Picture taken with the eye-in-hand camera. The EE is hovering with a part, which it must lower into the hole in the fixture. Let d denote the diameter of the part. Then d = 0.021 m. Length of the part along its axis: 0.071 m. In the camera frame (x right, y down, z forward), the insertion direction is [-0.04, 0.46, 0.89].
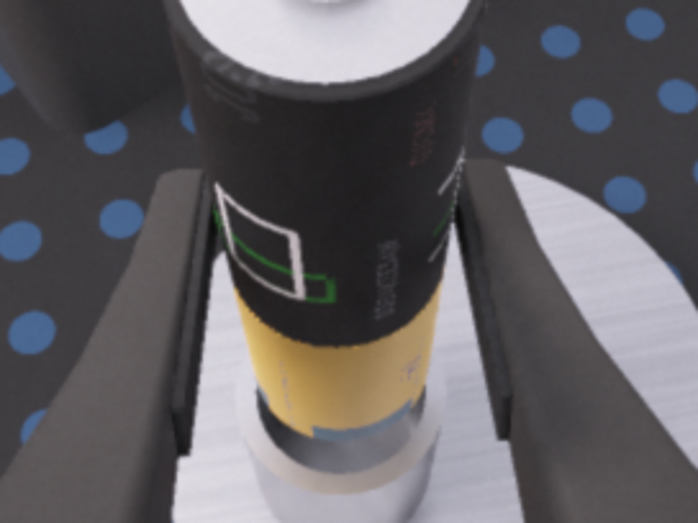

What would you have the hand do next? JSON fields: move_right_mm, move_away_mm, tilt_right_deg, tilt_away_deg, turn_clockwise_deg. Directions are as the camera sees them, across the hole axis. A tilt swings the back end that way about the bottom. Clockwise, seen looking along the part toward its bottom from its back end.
{"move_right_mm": -0.2, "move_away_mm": -0.3, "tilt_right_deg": 0, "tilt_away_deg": 0, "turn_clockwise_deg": 0}

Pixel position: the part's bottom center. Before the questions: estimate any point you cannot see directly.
[341, 356]

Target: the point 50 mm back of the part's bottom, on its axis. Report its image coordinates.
[332, 130]

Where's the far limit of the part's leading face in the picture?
[338, 276]

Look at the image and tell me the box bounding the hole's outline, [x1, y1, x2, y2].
[255, 312, 425, 473]

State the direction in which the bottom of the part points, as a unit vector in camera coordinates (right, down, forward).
[-0.04, 0.46, 0.89]

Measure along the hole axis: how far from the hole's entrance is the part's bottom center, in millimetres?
11.3 mm

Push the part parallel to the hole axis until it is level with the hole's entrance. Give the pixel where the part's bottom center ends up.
[342, 387]

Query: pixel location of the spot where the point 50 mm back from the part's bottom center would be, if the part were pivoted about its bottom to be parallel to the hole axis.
[332, 130]
